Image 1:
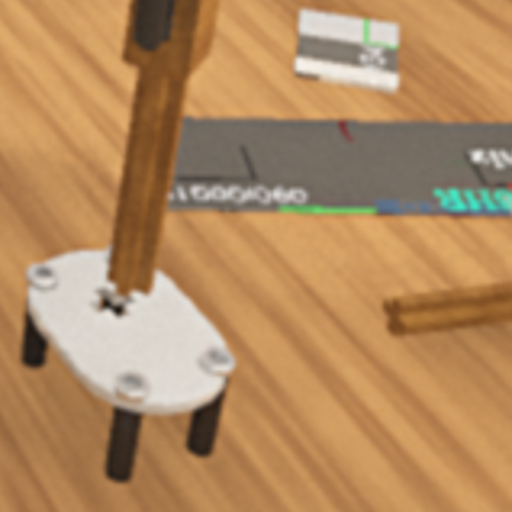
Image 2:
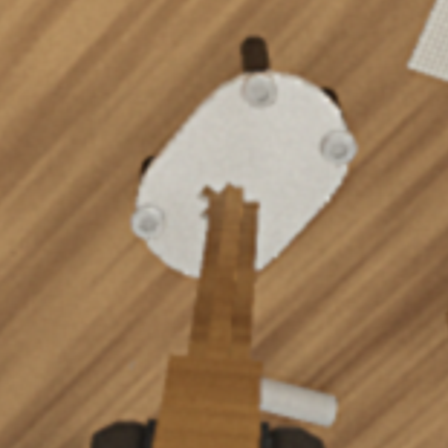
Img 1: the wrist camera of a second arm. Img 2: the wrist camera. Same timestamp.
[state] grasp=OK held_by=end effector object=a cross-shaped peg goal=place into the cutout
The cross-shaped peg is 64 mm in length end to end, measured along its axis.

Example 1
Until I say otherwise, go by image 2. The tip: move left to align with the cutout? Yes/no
Yes
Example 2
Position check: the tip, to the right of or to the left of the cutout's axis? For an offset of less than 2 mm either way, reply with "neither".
Right
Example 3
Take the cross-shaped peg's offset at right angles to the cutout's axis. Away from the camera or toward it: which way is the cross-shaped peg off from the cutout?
toward
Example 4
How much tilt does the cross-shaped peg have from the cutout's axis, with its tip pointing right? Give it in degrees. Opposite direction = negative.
5
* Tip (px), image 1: (129, 285)
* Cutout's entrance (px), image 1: (112, 302)
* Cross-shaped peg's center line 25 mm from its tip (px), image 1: (149, 163)
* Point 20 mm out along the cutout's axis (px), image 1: (125, 213)
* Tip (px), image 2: (235, 207)
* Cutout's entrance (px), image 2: (220, 203)
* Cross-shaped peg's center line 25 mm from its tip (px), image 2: (225, 297)
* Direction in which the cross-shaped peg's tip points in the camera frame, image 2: [0.09, -0.35, 0.93]
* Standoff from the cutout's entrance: 7.1 mm
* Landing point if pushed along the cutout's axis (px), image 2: (233, 186)
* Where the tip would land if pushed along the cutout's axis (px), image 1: (124, 315)
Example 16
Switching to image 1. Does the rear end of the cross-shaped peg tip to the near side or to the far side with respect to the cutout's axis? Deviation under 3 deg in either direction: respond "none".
Far side
